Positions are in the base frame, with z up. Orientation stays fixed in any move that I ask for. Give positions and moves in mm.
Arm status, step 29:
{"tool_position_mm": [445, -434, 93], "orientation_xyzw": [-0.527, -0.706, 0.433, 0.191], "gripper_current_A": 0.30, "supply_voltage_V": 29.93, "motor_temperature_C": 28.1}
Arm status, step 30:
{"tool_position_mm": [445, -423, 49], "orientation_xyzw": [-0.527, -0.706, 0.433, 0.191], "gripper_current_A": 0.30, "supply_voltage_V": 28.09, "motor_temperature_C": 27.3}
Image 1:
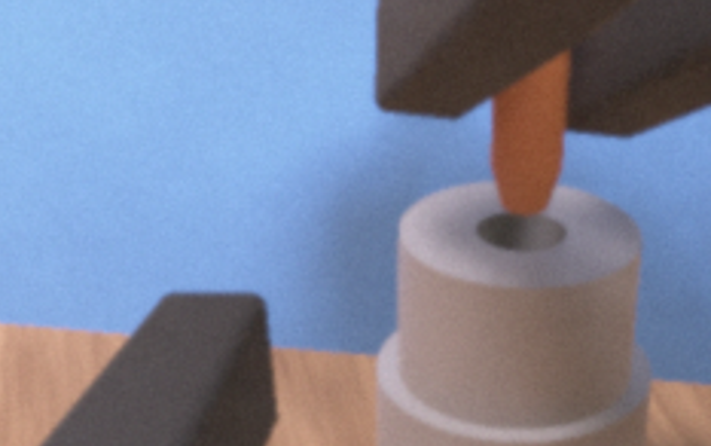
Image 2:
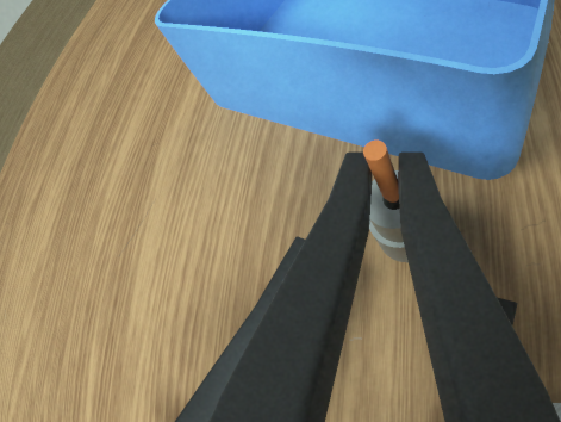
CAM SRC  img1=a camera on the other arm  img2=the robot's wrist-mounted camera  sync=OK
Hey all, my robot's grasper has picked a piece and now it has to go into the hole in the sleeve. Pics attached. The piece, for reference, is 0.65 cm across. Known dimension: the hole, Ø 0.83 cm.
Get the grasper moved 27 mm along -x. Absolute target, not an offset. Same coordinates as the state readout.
[418, -423, 49]
